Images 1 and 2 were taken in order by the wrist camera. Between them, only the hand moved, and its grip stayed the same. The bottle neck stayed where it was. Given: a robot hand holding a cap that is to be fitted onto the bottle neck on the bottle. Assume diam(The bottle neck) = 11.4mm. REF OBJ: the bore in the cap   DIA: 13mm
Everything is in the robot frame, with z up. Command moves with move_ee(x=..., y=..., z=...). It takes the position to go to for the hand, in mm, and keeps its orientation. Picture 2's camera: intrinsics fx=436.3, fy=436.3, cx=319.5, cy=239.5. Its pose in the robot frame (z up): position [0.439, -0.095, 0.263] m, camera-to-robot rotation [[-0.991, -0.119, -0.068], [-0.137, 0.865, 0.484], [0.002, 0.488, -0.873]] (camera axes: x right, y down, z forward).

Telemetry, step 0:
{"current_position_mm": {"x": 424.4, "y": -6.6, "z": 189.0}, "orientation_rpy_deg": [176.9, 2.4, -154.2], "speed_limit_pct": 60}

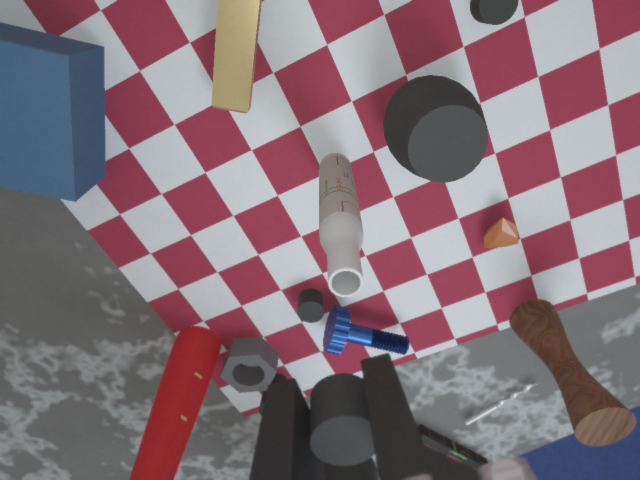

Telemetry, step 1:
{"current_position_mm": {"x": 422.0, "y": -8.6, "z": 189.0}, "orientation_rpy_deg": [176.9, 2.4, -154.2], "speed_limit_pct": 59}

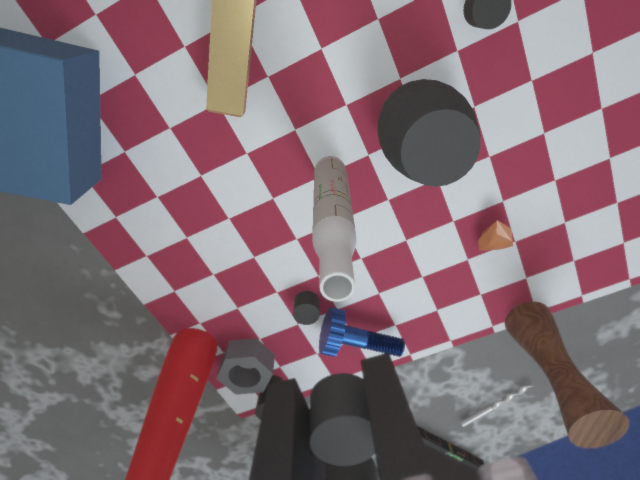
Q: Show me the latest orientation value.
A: [176.9, 2.4, -154.2]
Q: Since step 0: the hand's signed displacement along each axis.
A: {"x": -2.4, "y": -2.0, "z": 0.0}
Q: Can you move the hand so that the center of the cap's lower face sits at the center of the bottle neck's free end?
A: move_ee(x=422.9, y=-16.2, z=152.4)
